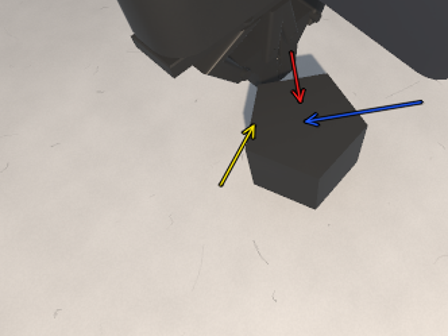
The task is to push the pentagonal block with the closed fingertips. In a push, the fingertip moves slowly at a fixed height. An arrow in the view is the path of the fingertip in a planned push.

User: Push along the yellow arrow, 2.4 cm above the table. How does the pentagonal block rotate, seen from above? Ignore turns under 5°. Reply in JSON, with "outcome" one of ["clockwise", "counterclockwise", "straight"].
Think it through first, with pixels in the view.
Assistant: The push goes from (220, 184) to (253, 125).
In the view, it goes mostly up.
The center of mass is at (303, 140). Projected to the push's height, it's at (303, 133).
The push's line passes left of the center of mass.
Pushing up, left of the center of mass, turns it clockwise.
Answer: {"outcome": "clockwise"}
